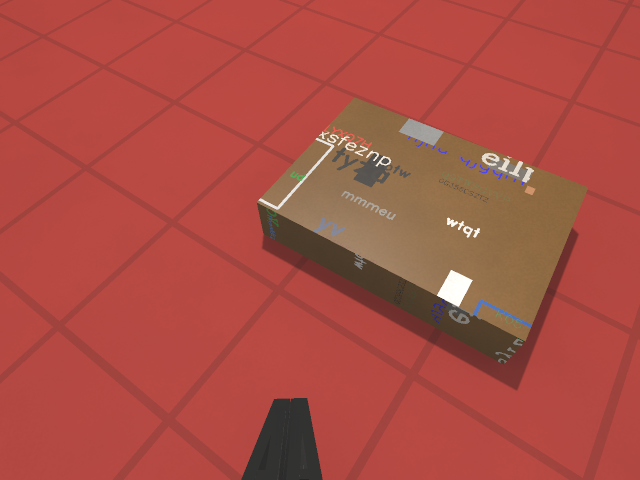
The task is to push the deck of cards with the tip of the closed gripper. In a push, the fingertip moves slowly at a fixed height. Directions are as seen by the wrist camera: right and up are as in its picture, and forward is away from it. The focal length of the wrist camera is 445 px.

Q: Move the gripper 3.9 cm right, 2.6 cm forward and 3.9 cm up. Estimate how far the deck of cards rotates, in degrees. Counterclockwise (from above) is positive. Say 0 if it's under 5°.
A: 9

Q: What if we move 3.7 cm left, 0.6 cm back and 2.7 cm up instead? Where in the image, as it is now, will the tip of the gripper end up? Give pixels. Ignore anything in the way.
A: (149, 319)
